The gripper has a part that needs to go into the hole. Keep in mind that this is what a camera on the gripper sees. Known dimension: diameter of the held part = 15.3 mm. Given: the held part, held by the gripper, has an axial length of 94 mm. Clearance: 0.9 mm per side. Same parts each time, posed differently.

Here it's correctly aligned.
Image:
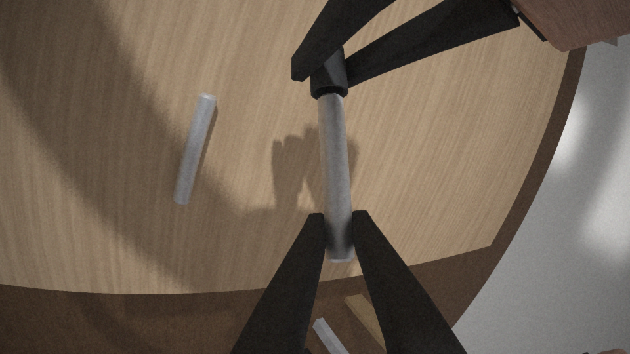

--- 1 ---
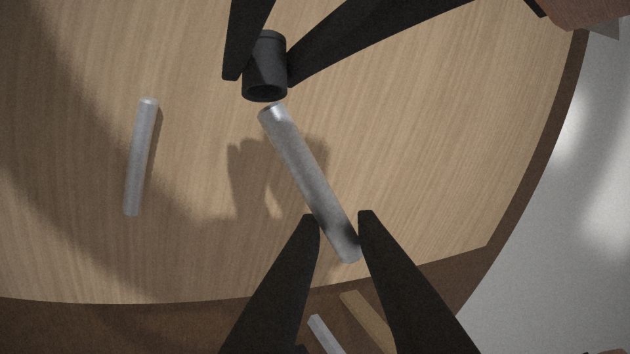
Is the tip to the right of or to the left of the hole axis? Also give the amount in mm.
right, 2 mm
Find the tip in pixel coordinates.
(268, 106)
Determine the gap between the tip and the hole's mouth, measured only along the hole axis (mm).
5 mm

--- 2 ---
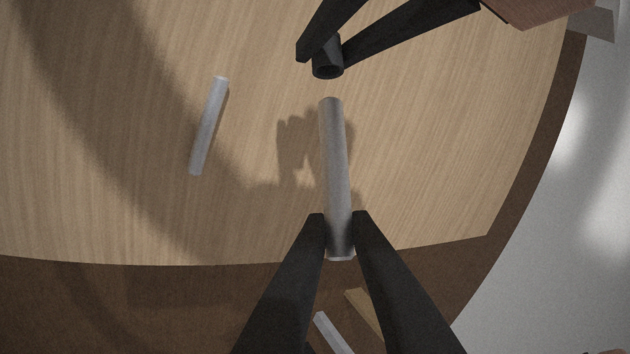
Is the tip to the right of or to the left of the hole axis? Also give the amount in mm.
0 mm
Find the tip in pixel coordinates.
(329, 101)
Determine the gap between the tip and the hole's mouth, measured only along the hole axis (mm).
30 mm

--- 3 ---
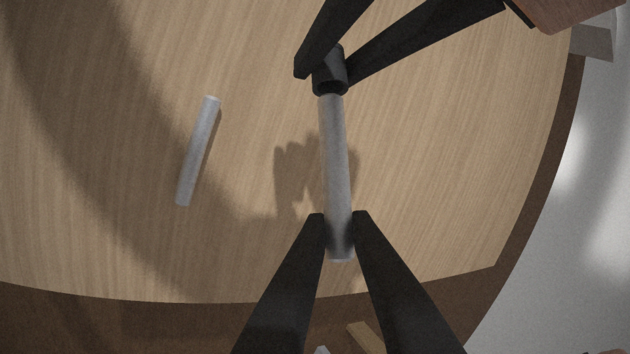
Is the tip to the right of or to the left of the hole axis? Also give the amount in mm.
left, 1 mm
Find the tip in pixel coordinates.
(329, 97)
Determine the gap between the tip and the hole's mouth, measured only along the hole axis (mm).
8 mm

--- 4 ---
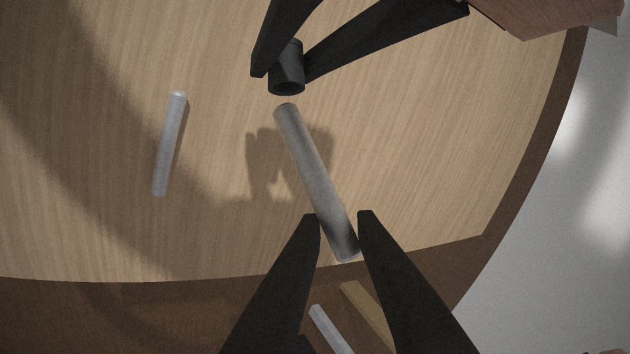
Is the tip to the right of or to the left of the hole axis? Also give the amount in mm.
left, 2 mm
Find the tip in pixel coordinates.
(283, 107)
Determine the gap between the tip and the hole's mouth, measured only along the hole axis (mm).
12 mm

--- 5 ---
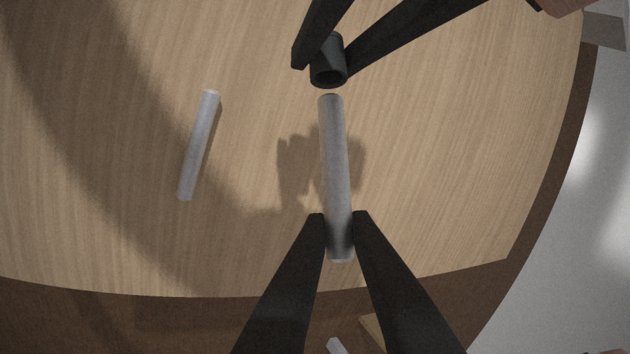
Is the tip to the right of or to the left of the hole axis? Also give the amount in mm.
0 mm
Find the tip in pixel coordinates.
(329, 97)
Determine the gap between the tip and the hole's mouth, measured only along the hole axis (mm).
10 mm

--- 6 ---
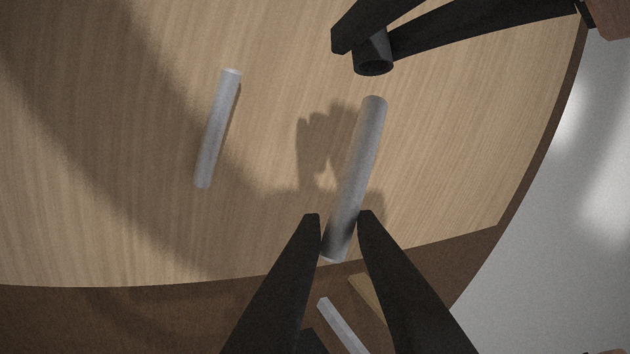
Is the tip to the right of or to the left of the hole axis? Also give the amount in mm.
left, 1 mm
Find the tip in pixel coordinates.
(376, 99)
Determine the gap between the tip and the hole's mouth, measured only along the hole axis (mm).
15 mm
